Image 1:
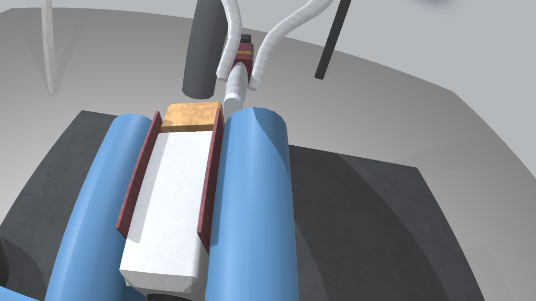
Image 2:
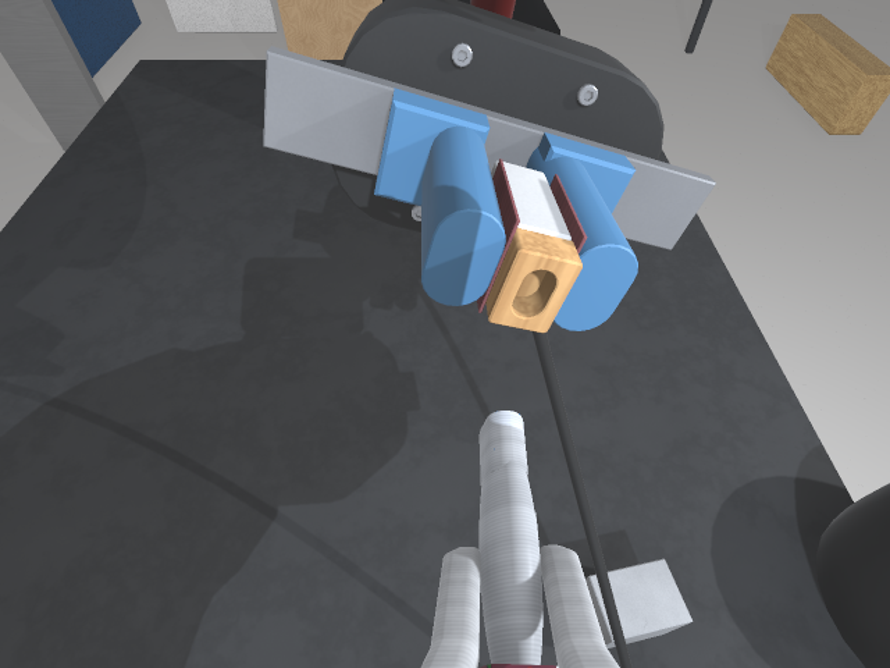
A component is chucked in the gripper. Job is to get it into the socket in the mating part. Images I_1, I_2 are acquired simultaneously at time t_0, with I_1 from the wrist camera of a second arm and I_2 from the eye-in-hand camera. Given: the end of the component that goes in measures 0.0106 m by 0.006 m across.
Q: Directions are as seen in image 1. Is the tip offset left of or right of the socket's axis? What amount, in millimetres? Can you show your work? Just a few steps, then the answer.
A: Tip at (232, 111), socket at (200, 129)
Gap along the axis ≈ 21.7 mm
Pushed straight in, it lands at (226, 162)
Its miss has a component of 30.3 px right
Scale that way ≈ 3.86 px/mm
Offset = 30.3 / 3.86 = 7.8 mm
=> 7.8 mm right

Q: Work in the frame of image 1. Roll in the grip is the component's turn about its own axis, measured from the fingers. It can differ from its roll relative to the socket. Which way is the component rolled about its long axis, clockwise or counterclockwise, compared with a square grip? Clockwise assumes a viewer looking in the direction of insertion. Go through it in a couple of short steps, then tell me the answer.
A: Across its tip, its midline runs from (223, 111) to (241, 111)
Square in the fingers, that would run from (224, 109) to (240, 114)
So it's rolled about 17° clockwise
=> Clockwise

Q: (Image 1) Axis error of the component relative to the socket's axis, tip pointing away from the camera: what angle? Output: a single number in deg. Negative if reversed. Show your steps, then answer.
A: Tip at (232, 111)
50 mm back along its center line: (242, 60)
If it were straight, that would be at (241, 43)
The difference has a component of 15.6 px farther from the camera
At about 1.85 px/mm, that's 15.6 / 1.85 = 8.4 mm
Its tail end leans asin(8.4 / 50) = 10° that way, so its tip points closer to the camera
=> -10

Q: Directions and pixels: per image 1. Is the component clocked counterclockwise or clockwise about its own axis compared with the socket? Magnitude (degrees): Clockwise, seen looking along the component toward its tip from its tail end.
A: 5 degrees counterclockwise

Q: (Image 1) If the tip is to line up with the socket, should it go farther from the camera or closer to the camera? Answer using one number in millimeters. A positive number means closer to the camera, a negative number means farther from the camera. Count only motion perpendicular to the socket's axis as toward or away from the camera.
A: 10.8

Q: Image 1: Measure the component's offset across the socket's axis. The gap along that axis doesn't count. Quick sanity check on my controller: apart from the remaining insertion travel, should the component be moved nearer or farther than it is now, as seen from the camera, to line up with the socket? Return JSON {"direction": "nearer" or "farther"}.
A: {"direction": "nearer"}
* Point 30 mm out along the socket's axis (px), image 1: (216, 66)
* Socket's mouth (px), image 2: (534, 295)
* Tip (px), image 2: (500, 425)
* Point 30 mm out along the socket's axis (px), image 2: (568, 423)
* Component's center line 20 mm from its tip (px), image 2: (508, 549)
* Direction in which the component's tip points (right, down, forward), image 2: [0.01, -0.79, 0.61]
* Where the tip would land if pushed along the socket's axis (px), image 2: (488, 339)

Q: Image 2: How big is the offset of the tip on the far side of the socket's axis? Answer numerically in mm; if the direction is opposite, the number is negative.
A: 8.5

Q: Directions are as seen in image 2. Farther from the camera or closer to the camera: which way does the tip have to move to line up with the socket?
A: Closer
